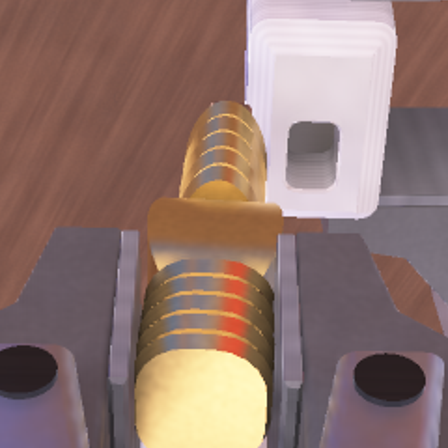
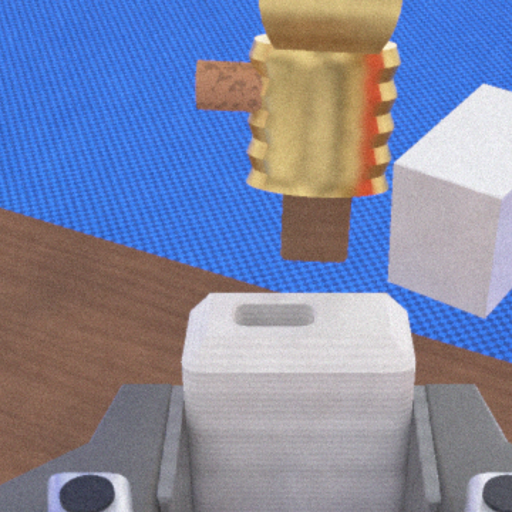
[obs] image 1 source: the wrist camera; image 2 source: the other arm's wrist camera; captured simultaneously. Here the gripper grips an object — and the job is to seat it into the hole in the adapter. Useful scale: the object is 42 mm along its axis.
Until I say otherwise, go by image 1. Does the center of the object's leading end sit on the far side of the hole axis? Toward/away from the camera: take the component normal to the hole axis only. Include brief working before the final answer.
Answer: Image 1: tip at [229, 132], hole at [312, 157]
Image 2: tip at [313, 254], hole at [274, 312]
Let g be the gap along the axis, d the offset away from image 1's camera, and s the offset to the right in image 1
s ≈ -7.9 mm
In image 1 it looks -2.8 mm out along the axis: 0.53 g + 0.85 d + 0.05 s = -2.8
In image 2 it looks 5.7 mm out along the axis: 0.89 g - 0.01 d - 0.45 s = 5.7
Solving: g = 2.4 mm, d = -4.3 mm
=> no
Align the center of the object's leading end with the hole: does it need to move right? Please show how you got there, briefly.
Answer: Tip at [229, 132], hole at [312, 157]
Gap along the axis ≈ 2.3 mm
Pushed straight in, it lands at [230, 120]
Its miss has a component of 81.9 px left
Scale that way ≈ 10.35 px/mm
Offset = 81.9 / 10.35 = 7.9 mm
=> yes
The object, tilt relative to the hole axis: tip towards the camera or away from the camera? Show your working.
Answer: If it were straight, the object would be seen about 31° from end-on
It's seen about 28° from end-on
Its tail end leans 31 - 28 = 3° towards the camera, so its tip points away from the camera
=> away
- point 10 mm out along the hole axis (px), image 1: [315, 215]
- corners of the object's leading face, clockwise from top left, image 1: [209, 99], [252, 101], [249, 165], [207, 163]
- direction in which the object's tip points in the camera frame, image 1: [0.05, -0.63, 0.77]
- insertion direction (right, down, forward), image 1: [0.02, -0.67, 0.74]
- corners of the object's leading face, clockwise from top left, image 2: [280, 245], [346, 248], [347, 263], [280, 260]
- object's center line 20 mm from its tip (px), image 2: [325, 41]
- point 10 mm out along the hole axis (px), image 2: [272, 211]
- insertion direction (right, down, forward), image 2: [0.00, 0.79, 0.61]
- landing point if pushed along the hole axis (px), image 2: [313, 275]
